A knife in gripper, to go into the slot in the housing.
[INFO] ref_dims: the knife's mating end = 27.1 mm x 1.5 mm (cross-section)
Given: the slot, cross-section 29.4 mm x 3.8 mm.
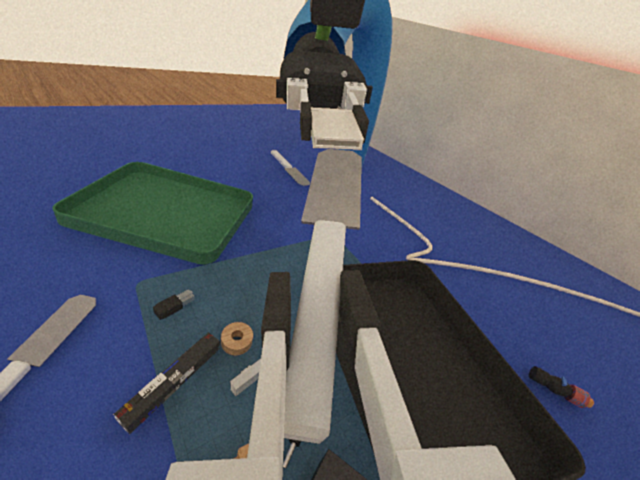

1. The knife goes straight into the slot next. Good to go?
No. Swing the knife's tail end 11° right and 4° to the far side, pivoting on its leading end. Roll it 3° clockwise, as seen from its tail end. Shift the knife 2.0 mm to the far side. Then push it straight in.
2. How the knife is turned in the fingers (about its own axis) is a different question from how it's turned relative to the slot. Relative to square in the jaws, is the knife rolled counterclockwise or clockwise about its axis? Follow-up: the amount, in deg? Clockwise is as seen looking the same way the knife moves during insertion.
0°
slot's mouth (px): [338, 143]
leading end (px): [340, 150]
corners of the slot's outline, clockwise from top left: [317, 139], [359, 142], [358, 147], [316, 145]
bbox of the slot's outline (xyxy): [316, 139, 359, 147]
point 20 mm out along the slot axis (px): [342, 158]
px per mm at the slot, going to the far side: 1.3
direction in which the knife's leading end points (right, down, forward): [0.13, -0.68, 0.72]
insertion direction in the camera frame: [-0.07, -0.69, 0.72]
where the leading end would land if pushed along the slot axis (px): [337, 140]
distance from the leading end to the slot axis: 2.0 mm
